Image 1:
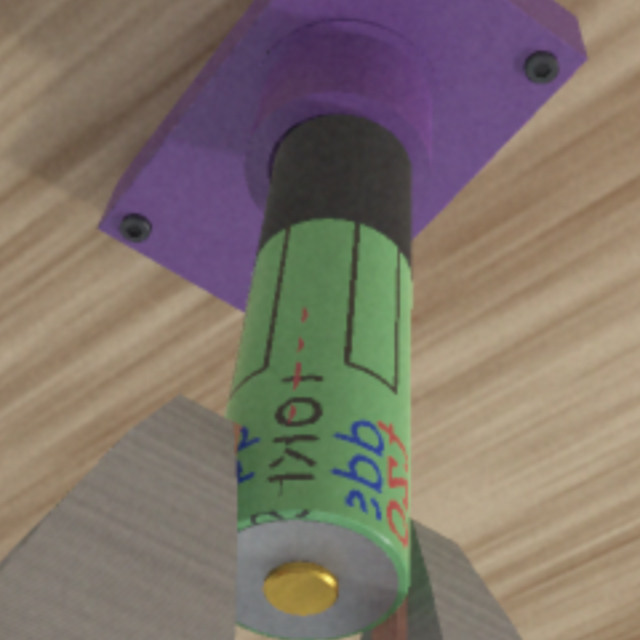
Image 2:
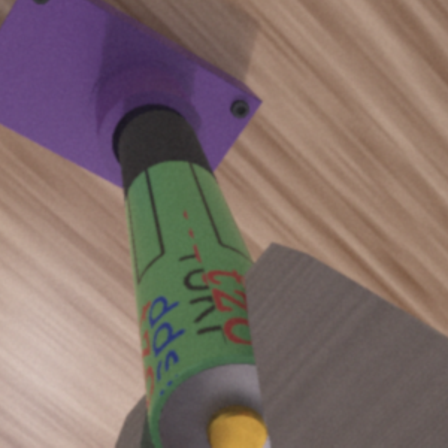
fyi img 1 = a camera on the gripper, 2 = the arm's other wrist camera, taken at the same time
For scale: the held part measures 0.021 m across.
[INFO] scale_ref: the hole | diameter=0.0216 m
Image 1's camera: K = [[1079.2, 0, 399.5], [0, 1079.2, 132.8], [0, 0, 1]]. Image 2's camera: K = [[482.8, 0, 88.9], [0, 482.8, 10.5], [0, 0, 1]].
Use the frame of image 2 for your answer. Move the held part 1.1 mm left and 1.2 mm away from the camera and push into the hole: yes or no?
No. That move goes the wrong way. Shift the held part 1.1 mm left and 1.2 mm towards the camera. Then push it straight in.
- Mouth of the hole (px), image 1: [337, 174]
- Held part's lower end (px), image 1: [343, 171]
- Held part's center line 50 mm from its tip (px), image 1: [317, 424]
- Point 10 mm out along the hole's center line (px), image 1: [332, 212]
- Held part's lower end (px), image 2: [158, 146]
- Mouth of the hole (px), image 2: [152, 141]
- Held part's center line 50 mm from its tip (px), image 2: [199, 297]
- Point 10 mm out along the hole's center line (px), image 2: [158, 160]
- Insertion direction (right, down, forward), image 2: [-0.03, -0.20, 0.98]
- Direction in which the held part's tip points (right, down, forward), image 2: [0.00, -0.22, 0.98]
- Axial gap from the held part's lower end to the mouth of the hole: 1.3 mm
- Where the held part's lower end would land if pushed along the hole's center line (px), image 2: [157, 144]
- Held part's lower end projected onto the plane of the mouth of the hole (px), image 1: [343, 166]

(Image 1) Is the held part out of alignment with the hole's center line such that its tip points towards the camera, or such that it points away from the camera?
Towards

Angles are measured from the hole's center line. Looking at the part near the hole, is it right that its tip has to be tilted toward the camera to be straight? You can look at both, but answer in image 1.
No
